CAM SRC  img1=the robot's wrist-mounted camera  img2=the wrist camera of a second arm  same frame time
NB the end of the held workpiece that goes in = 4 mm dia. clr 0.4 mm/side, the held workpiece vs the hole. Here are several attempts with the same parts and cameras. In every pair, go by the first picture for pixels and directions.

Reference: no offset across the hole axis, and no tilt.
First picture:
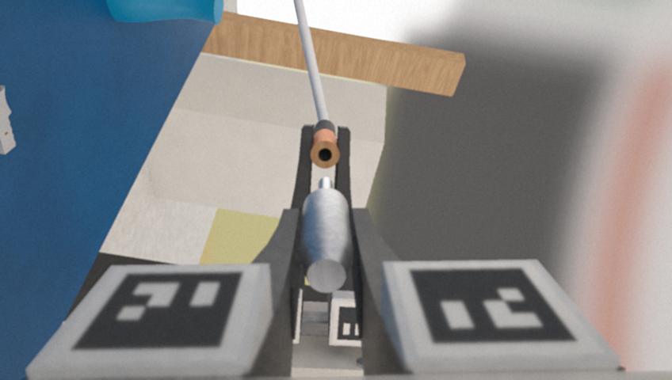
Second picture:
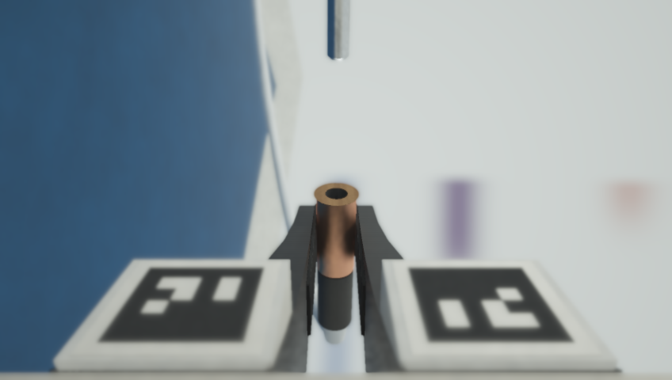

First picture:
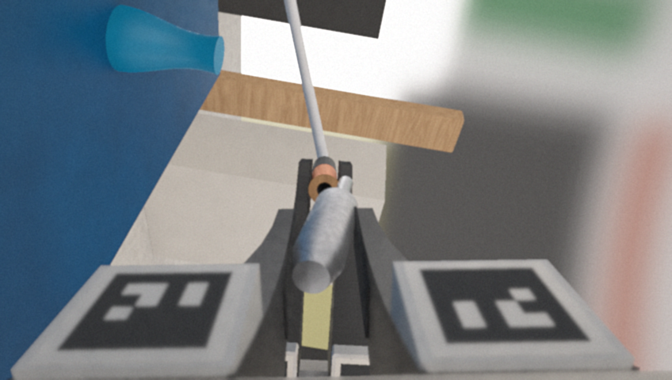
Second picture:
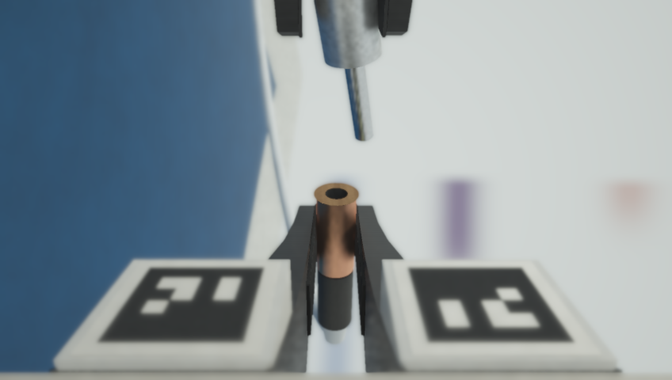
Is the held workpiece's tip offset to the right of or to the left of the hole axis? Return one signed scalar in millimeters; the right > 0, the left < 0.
6
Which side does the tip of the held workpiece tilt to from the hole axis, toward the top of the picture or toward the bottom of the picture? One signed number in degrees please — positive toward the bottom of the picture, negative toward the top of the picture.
-7.8
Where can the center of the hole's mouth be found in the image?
(324, 189)
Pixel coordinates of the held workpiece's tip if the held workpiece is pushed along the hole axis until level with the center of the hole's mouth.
(344, 174)

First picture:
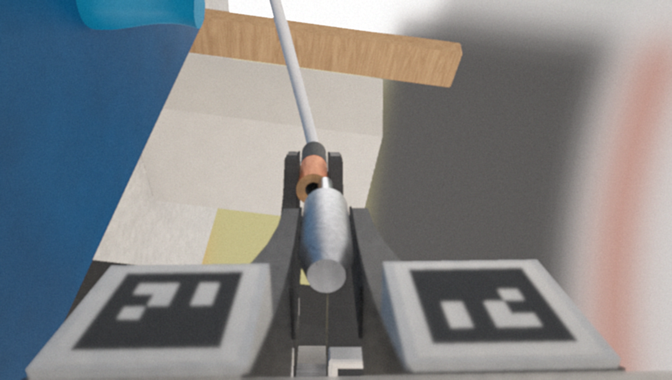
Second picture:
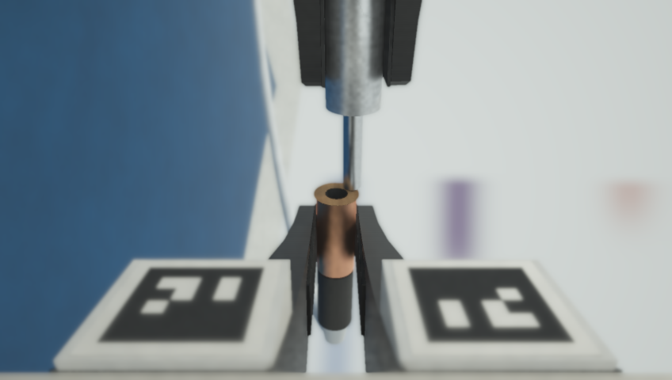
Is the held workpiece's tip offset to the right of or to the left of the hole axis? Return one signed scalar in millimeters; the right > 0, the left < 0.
3
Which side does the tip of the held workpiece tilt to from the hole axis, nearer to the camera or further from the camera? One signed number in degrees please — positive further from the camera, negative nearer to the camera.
0.7
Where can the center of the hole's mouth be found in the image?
(313, 189)
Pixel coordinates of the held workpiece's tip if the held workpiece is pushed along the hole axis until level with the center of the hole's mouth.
(325, 183)

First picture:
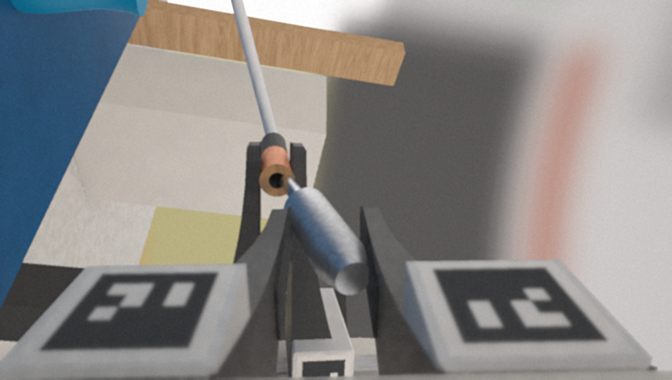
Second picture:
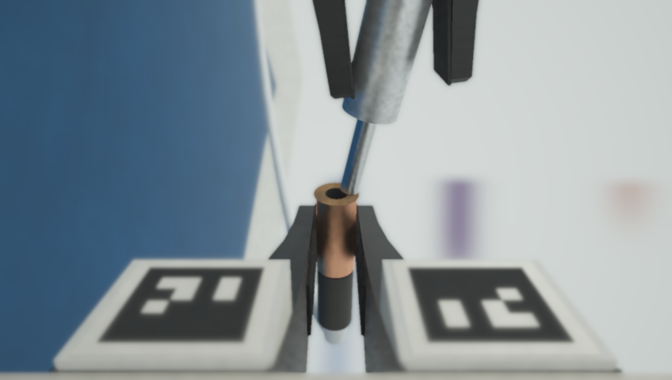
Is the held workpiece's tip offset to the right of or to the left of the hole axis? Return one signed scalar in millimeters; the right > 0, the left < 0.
2
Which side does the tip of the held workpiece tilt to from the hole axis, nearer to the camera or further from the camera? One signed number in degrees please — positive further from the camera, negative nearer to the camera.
-2.9
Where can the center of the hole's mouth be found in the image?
(277, 180)
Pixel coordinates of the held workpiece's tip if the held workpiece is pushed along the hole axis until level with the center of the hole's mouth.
(286, 180)

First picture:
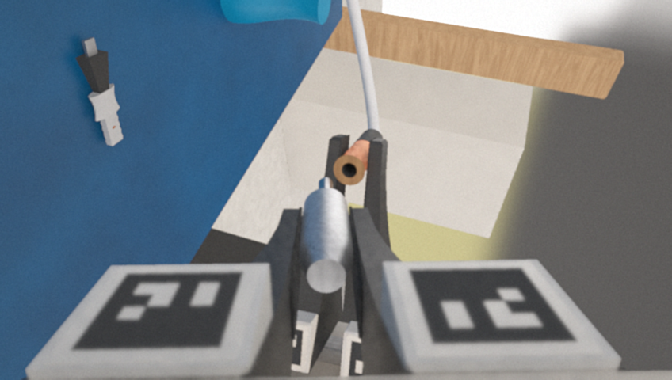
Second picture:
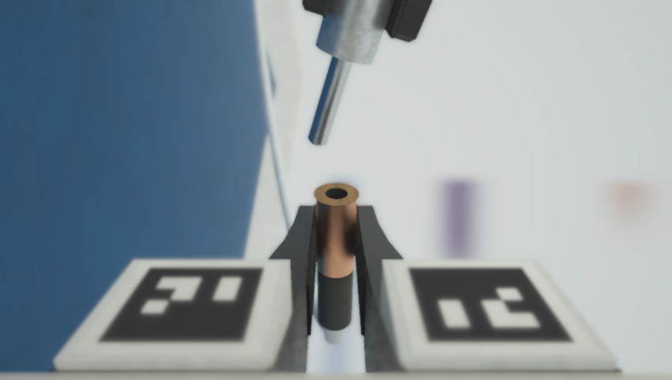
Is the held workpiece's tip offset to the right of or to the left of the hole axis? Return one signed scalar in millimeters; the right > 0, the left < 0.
-4
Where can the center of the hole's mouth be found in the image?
(349, 170)
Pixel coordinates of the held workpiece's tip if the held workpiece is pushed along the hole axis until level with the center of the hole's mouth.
(336, 170)
